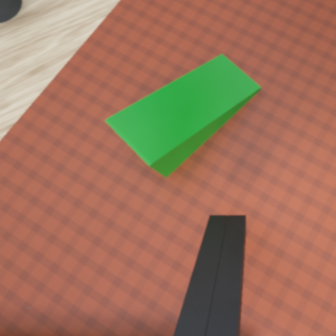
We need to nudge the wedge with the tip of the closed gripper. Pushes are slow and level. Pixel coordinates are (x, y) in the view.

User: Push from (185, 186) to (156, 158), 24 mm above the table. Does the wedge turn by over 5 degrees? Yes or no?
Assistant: Yes
